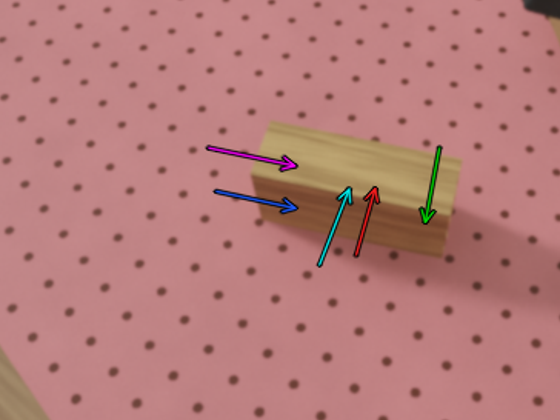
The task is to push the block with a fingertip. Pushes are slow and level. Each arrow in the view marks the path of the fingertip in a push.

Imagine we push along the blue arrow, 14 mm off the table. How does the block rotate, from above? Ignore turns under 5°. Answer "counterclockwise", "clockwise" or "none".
counterclockwise
